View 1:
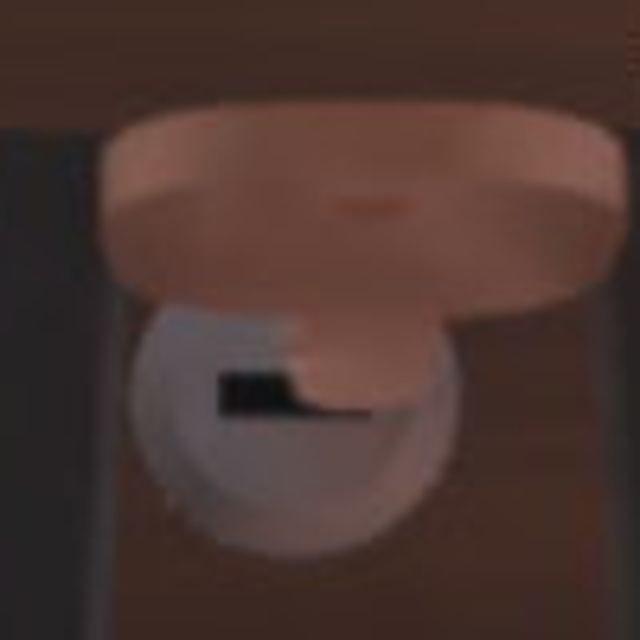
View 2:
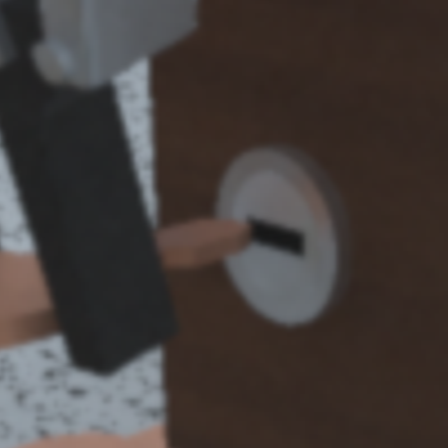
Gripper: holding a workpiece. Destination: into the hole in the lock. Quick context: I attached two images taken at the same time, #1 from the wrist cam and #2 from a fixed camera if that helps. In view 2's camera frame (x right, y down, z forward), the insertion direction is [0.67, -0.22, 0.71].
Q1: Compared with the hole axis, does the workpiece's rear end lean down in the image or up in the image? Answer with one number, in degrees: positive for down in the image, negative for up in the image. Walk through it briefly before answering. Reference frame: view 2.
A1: Tip at (244, 232)
30 mm back along its center line: (30, 287)
If it were straight, that would be at (35, 289)
The difference has a component of 3.3 px up in the image
At about 9.11 px/mm, that's 3.3 / 9.11 = 0.4 mm
Its rear end leans asin(0.4 / 30) = 1° that way, so its tip points down in the image
Final answer: -1

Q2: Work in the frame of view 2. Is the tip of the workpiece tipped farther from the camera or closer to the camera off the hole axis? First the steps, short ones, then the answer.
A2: If it were straight, the workpiece would be seen about 52° from end-on
It's seen about 53° from end-on
Its rear end leans 53 - 52 = 1° farther from the camera, so its tip points closer to the camera
Final answer: Closer

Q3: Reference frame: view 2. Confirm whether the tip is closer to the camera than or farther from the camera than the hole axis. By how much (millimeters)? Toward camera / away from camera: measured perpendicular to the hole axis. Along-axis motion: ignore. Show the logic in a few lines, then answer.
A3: View 2: tip at (244, 232), hole at (276, 236)
View 1: tip at (352, 391), hole at (294, 394)
Let g be the gap along the axis, d the offset away from view 2's camera, and s the offset downward in view 2
s ≈ -1.5 mm
In view 2 it looks 3.3 mm out along the axis: 0.78 g + 0.62 d = 3.3
In view 1 it looks 3.5 mm across the axis (right is positive): 0.98 d - 0.19 s = 3.5
Solving: g = 1.6 mm, d = 3.3 mm
Final answer: 3.3 mm farther
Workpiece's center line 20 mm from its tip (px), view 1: (356, 310)
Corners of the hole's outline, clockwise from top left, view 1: (217, 370), (372, 370), (372, 417), (216, 418)
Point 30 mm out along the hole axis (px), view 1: (271, 265)
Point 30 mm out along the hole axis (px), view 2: (68, 294)
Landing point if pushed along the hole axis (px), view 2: (254, 229)
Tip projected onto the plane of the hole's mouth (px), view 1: (352, 397)
